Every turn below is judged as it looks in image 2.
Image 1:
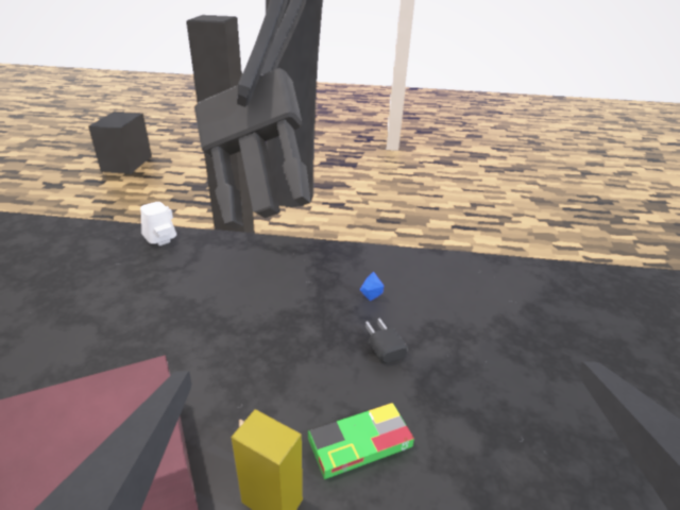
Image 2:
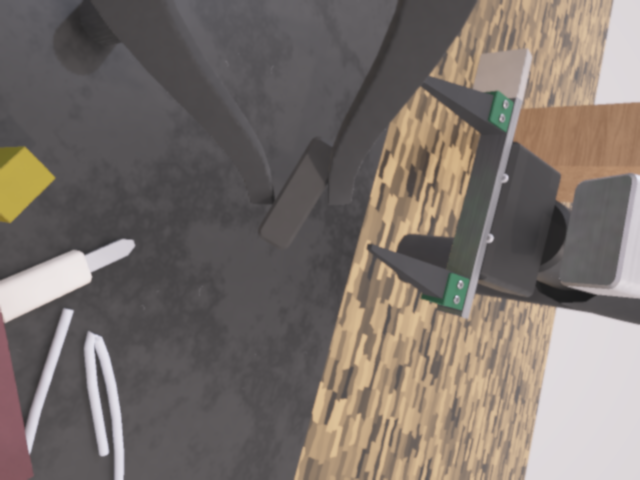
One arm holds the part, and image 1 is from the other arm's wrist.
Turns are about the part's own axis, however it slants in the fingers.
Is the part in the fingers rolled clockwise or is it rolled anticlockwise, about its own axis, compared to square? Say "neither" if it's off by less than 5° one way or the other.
Clockwise
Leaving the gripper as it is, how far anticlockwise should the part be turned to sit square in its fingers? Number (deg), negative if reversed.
32
